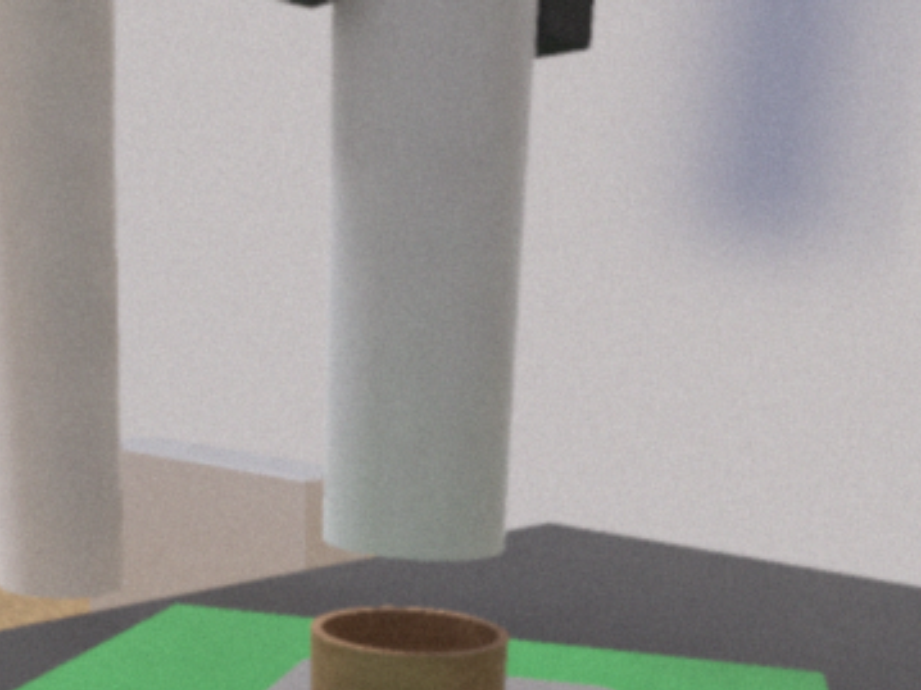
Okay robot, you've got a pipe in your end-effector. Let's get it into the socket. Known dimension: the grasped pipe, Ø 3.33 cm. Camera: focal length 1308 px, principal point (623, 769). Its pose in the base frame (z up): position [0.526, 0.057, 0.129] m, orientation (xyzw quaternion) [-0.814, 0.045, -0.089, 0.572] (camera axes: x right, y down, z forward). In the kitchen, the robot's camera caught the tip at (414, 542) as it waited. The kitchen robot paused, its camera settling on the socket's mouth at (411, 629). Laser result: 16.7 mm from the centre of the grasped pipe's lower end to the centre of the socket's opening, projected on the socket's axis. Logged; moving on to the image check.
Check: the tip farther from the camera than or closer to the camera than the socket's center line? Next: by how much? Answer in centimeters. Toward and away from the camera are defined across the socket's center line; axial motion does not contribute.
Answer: 0.00 cm
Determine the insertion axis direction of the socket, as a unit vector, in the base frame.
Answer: [0.00, 0.00, -1.00]
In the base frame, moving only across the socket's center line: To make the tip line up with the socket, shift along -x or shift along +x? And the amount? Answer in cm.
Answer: 0.00 cm
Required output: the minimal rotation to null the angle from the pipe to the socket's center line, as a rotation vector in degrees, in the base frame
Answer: [0, 0, 0]
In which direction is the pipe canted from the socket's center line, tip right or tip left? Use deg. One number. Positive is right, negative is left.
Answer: 0
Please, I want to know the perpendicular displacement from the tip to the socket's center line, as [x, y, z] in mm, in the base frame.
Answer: [0.0, 0.0, 0.0]
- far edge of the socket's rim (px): (411, 610)
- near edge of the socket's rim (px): (410, 652)
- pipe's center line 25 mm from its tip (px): (419, 404)
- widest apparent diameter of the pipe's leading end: 180 px
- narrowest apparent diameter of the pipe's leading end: 32 px
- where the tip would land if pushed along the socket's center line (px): (411, 629)
